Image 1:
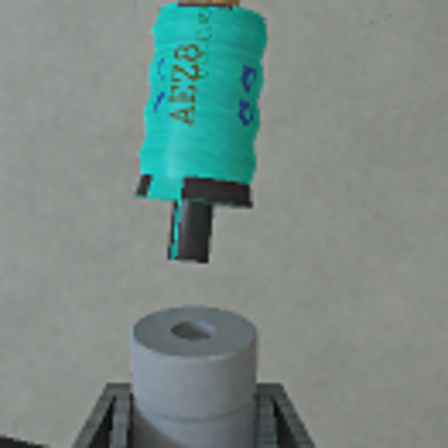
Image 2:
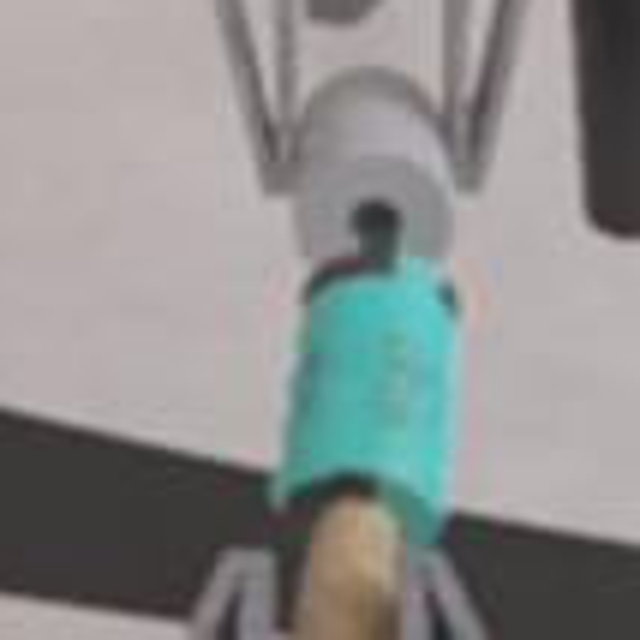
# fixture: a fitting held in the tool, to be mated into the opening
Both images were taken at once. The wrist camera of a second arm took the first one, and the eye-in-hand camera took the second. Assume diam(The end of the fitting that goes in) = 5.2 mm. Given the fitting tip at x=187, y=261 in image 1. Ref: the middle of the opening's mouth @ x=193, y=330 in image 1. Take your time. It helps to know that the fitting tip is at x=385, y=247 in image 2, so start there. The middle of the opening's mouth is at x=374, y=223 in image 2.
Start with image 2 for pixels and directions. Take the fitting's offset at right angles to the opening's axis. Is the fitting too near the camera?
Yes
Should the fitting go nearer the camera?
No
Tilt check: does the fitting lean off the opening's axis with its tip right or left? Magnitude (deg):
right, 7 degrees
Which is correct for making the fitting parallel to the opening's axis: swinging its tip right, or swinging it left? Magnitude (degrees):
left, 7 degrees
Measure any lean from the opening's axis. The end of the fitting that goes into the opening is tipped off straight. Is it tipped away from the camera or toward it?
toward
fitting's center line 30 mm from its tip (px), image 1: x=210, y=29
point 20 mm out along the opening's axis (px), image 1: x=193, y=186
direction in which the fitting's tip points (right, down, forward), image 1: [-0.10, 0.98, -0.18]
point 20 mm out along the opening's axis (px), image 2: x=380, y=321
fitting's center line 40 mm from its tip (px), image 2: x=348, y=602
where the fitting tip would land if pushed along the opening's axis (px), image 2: x=382, y=197
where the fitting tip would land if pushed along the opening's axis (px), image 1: x=188, y=340
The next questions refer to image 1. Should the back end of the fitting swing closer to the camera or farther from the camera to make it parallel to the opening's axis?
closer
